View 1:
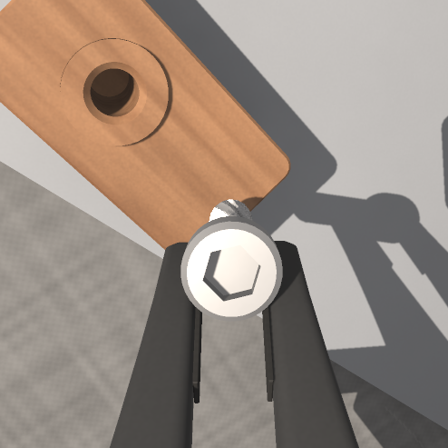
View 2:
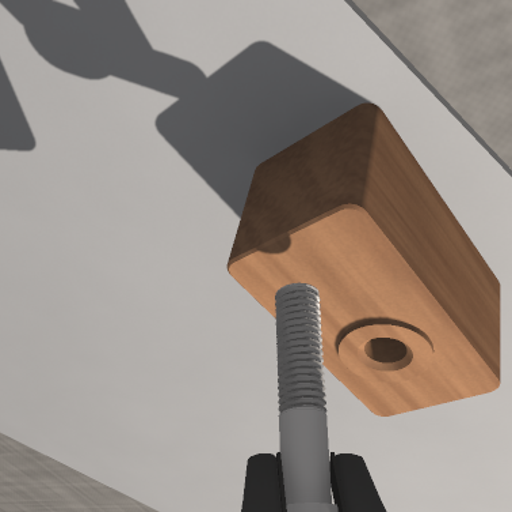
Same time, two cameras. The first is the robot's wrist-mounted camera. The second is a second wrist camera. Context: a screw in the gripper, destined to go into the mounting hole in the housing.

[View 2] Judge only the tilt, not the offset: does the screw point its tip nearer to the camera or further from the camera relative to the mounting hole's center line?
nearer
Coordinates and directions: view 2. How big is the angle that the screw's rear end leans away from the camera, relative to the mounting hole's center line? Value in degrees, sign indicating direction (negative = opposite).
+12
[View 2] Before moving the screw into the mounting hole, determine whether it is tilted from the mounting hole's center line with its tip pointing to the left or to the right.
left
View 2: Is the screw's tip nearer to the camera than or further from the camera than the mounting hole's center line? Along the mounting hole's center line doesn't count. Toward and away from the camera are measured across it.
nearer
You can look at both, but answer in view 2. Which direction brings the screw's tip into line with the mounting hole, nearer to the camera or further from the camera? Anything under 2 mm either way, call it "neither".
further
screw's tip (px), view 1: x=231, y=219
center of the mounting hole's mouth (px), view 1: x=115, y=93
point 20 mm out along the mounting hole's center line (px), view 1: x=120, y=108
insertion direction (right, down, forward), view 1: [-0.25, -0.30, 0.92]
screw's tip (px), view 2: x=297, y=293
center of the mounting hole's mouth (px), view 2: x=384, y=354
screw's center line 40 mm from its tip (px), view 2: x=305, y=471
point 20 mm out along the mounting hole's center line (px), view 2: x=377, y=419
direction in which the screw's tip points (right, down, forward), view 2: [0.00, -0.93, 0.37]
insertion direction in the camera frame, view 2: [0.21, -0.83, 0.52]
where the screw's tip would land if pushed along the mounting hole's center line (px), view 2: x=304, y=260
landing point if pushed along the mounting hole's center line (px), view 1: x=222, y=206
